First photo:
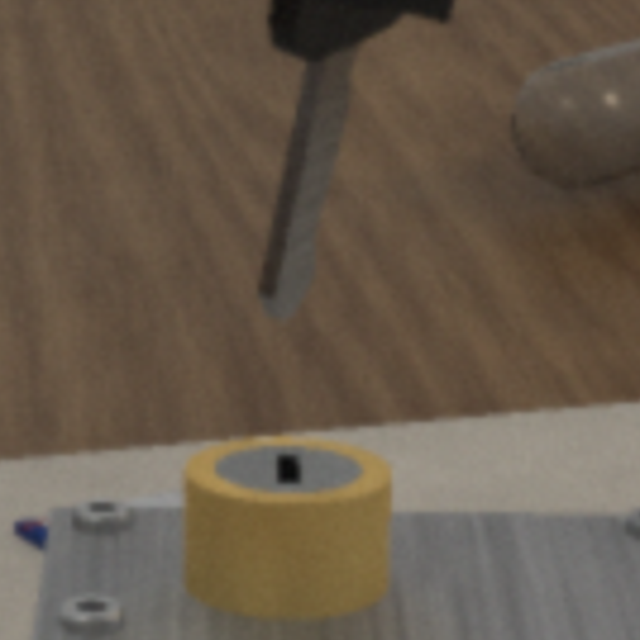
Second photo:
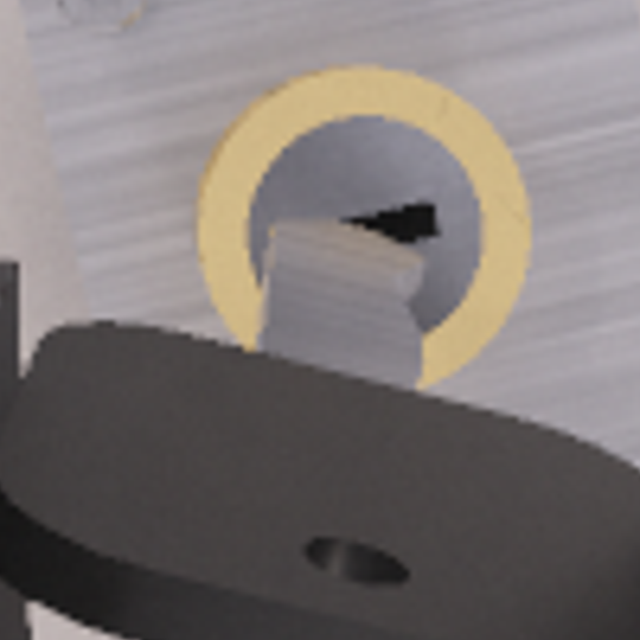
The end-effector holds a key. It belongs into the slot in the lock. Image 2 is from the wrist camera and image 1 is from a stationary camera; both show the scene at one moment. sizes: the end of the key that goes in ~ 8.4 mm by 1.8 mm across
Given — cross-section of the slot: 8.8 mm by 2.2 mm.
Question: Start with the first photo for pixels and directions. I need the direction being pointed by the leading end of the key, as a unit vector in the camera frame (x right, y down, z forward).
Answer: [-0.20, 0.89, 0.42]

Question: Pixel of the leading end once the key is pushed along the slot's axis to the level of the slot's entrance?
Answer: [276, 476]

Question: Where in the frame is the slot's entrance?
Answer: [288, 469]

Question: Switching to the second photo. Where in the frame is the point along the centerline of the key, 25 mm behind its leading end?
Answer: [347, 385]

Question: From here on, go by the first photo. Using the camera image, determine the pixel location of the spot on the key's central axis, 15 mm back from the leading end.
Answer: [311, 169]

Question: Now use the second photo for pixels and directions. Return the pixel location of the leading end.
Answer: [347, 241]

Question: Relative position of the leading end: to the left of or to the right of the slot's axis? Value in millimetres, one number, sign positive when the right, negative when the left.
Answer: -2.3

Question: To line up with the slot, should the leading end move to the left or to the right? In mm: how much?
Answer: 2.3 mm right

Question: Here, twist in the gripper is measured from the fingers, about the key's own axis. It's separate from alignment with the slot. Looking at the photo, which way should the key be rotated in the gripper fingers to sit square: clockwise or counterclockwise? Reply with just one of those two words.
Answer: counterclockwise

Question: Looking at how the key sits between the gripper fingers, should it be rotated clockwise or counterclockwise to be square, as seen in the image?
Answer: Counterclockwise

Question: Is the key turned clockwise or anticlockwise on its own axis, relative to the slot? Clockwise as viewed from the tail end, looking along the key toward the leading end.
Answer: Clockwise

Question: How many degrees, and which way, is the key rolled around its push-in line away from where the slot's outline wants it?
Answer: 28° clockwise.

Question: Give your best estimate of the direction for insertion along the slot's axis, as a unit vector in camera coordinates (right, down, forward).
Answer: [-0.07, 0.04, 1.00]

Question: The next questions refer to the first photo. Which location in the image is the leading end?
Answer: [279, 314]

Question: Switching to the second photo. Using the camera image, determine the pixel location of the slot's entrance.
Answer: [365, 234]

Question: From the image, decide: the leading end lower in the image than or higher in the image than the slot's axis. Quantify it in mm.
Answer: 0.7 mm higher

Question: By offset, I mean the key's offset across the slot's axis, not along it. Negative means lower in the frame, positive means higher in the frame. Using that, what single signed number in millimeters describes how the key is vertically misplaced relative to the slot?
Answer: +0.7 mm

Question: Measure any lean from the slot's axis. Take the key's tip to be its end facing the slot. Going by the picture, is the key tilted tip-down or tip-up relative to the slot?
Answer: tip-up

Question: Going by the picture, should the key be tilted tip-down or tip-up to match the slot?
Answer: tip-down

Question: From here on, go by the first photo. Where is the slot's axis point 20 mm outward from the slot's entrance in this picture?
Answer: [292, 271]

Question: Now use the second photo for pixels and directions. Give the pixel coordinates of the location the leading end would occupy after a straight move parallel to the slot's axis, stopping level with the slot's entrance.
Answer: [327, 222]

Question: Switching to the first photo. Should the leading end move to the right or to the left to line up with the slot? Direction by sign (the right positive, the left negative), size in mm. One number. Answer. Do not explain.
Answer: 1.1

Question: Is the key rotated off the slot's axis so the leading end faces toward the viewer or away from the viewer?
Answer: Away

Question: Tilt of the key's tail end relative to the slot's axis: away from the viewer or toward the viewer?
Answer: Toward
